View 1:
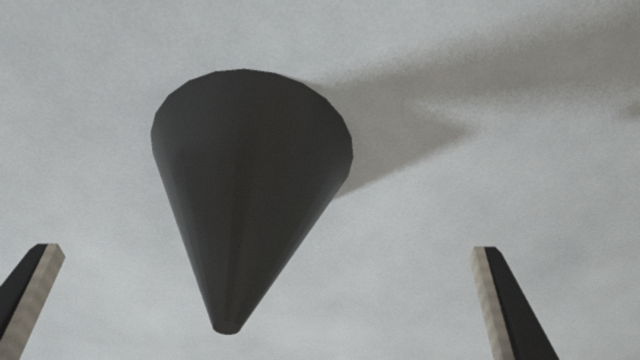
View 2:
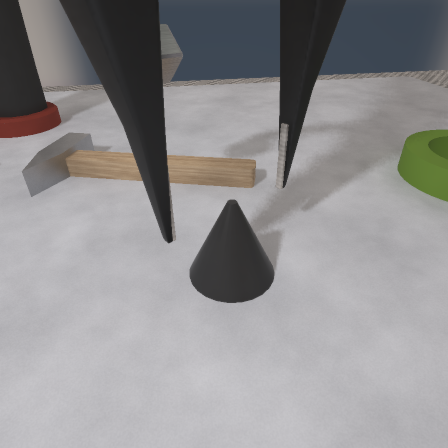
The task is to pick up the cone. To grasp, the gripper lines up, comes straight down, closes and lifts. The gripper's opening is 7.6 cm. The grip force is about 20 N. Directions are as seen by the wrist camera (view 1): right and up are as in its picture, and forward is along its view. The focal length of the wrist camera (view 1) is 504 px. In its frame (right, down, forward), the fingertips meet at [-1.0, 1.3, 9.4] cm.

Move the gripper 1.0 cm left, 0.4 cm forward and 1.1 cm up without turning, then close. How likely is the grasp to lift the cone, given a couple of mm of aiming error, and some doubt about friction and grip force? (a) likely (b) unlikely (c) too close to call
b
